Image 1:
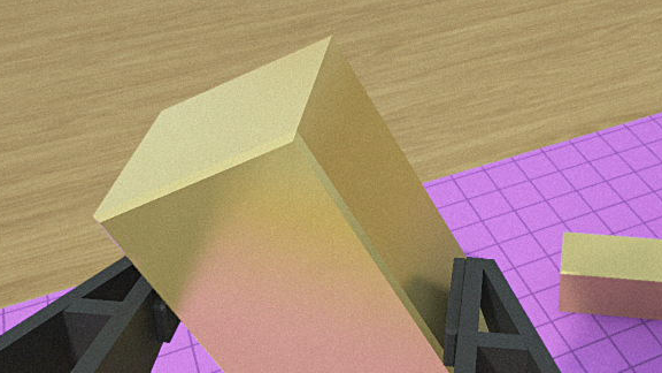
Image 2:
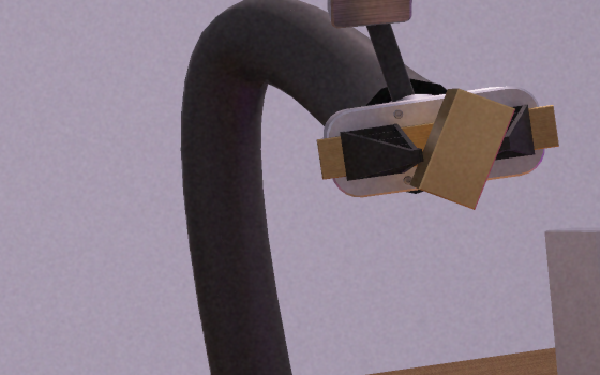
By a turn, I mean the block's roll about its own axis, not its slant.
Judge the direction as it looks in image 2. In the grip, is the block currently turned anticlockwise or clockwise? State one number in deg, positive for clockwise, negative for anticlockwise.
29
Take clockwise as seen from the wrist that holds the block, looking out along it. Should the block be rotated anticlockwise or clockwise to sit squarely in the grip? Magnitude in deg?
clockwise, 29 degrees
